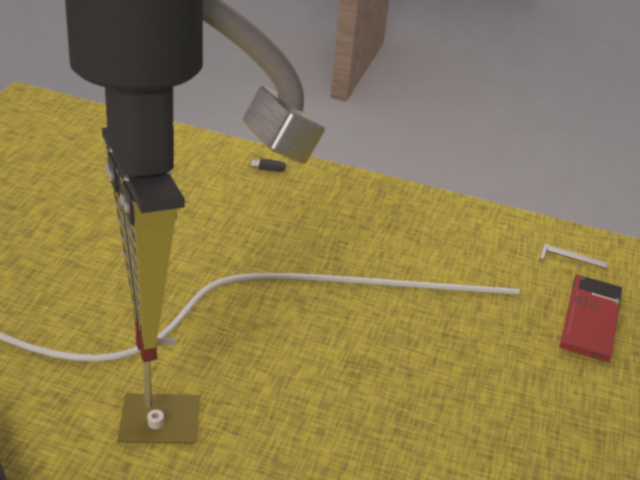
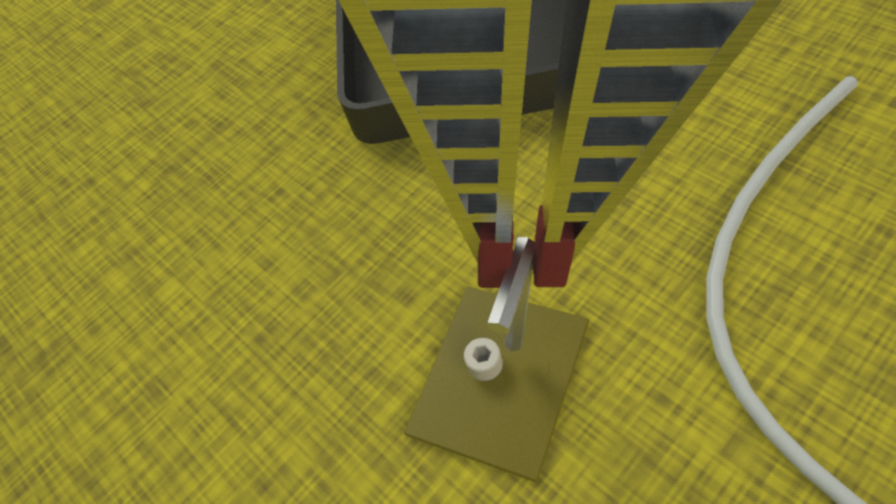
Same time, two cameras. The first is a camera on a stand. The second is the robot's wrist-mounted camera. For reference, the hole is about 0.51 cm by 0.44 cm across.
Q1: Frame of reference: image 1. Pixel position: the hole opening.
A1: (155, 415)
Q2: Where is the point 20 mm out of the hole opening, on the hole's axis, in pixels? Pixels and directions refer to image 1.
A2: (154, 394)
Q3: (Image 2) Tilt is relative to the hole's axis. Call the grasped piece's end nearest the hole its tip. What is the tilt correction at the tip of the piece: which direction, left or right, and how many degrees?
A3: Right, 7°
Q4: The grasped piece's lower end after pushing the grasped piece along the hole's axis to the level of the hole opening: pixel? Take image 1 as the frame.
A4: (148, 405)
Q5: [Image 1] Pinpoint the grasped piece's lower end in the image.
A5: (148, 405)
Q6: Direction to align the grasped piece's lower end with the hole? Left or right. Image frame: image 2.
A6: Left
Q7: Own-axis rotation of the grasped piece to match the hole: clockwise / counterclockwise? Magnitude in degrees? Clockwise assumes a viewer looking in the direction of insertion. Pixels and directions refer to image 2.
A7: 2° clockwise
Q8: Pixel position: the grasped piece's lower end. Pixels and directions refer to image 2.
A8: (513, 343)
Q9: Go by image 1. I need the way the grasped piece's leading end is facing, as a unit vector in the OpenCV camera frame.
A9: [-0.08, 0.85, 0.51]
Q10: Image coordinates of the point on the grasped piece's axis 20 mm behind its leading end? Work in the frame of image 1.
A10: (147, 380)
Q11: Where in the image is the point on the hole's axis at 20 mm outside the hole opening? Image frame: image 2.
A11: (470, 320)
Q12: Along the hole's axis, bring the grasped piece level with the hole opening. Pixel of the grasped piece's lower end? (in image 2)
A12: (513, 344)
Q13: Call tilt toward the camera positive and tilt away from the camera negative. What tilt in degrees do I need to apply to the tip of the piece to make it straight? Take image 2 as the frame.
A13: +5°
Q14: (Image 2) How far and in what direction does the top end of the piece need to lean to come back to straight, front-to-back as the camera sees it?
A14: 5° away from the camera
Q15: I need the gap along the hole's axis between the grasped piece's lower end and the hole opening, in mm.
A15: 0.4
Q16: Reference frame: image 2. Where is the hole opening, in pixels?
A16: (481, 353)
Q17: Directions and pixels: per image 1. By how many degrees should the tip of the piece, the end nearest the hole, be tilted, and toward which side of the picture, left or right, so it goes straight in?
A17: 2° to the right
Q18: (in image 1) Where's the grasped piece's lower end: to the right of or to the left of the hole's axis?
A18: Left
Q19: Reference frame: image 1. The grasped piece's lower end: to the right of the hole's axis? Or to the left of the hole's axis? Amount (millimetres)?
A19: 3.9 mm left
